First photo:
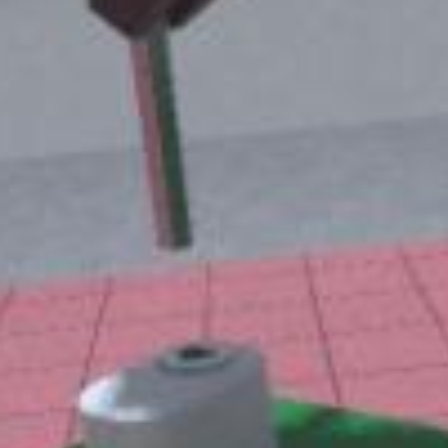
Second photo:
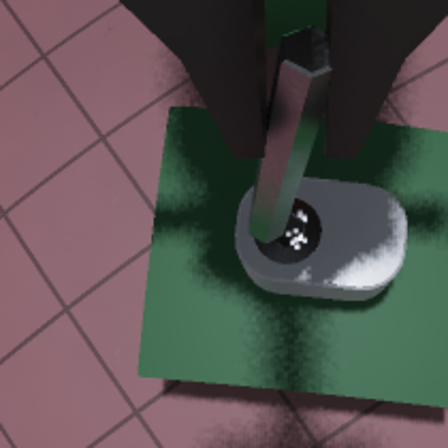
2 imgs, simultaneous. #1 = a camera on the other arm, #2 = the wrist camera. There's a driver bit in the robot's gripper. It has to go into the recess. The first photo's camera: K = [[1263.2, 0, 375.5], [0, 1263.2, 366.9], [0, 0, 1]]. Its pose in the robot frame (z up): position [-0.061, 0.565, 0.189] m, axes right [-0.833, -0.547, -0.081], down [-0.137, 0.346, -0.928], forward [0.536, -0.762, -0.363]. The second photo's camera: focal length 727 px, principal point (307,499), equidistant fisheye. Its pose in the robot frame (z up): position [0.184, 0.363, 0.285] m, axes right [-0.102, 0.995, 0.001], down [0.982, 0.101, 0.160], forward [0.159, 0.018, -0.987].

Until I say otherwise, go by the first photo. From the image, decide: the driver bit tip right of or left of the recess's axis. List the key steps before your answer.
Leading end at (176,244), recess at (195,353)
Gap along the axis ≈ 26.0 mm
Pushed straight in, it lands at (190,344)
Its miss has a component of 3.8 px left
Scale that way ≈ 4.1 px/mm
Offset = 3.8 / 4.1 = 0.9 mm
=> Left

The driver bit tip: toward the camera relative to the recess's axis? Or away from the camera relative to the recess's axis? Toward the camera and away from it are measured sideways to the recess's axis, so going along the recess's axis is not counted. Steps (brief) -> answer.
The first photo: leading end at (176,244), recess at (195,353)
The second photo: leading end at (265,226), recess at (287,229)
Let g be the gap along the axis, d the offset away from the first photo's camera, and s the offset to the right in the first photo
s ≈ -0.9 mm
In the first photo it looks 26.6 mm out along the axis: 0.94 g + 0.34 d = 26.6
In the second photo it looks -5.0 mm across the axis (right is positive): -0.86 d - 0.51 s = -5.0
Solving: g = 26.0 mm, d = 6.3 mm
=> Away

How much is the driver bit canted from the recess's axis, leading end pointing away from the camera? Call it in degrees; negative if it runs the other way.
10

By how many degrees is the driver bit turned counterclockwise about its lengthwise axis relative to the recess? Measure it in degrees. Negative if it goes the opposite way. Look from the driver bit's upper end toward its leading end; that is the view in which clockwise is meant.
6
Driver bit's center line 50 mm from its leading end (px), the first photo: (149,38)
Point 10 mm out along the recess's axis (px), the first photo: (190,314)
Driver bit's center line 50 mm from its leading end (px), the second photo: (287,138)
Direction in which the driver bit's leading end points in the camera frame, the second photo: [-0.13, -0.04, 0.99]
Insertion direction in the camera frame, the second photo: [0.00, -0.16, 0.99]
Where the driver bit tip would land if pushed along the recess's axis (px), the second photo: (270,246)

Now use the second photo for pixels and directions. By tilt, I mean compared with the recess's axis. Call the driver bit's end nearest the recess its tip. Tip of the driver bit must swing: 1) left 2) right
2
